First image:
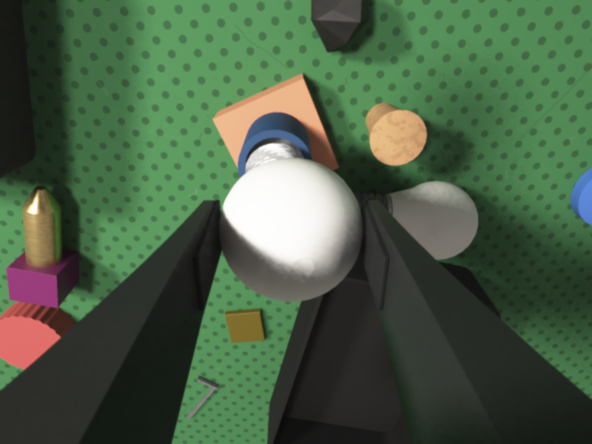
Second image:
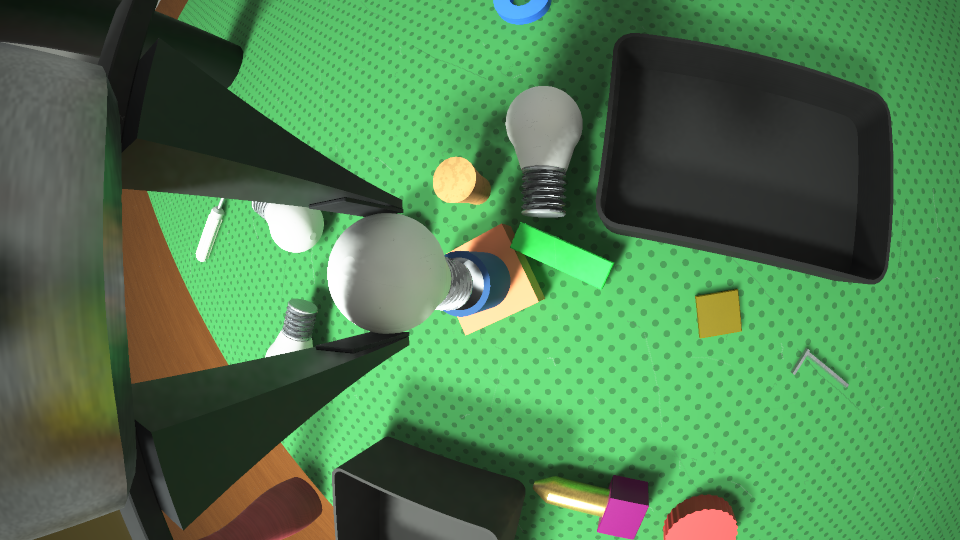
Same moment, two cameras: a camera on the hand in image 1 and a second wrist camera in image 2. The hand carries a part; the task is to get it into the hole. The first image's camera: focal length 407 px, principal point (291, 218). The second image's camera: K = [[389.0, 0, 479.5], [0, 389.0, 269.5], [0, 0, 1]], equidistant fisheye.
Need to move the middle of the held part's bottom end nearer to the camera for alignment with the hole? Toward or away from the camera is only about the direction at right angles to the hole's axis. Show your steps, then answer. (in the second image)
The second image: leading end at (450, 285), hole at (458, 283)
The first image: leading end at (274, 170), hole at (275, 166)
Let g be the gap along the axis, d the offset away from the second image's camera, and s the offset downward in the second image
s ≈ 0.0 mm
In the second image it looks 4.3 mm out along the axis: 0.41 g + 0.91 d = 4.3
In the first image it looks 1.6 mm out along the axis: 0.34 g - 0.92 d + 0.19 s = 1.6
Solving: g = 7.9 mm, d = 1.2 mm
So: yes
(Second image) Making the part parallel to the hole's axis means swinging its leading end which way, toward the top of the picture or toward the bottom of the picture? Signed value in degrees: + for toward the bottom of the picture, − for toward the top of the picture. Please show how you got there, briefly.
Leading end at (450, 285)
50 mm back along its center line: (393, 274)
If it were straight, that would be at (394, 292)
The difference has a component of 17.5 px toward the top of the picture
At about 2.61 px/mm, that's 17.5 / 2.61 = 6.7 mm
Its back end leans asin(6.7 / 50) = 8° that way, so its leading end points toward the bottom of the picture
So: -8
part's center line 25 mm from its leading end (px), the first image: (280, 193)
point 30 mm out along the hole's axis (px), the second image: (431, 287)
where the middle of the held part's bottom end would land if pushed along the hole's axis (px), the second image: (456, 284)
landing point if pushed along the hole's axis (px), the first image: (274, 164)
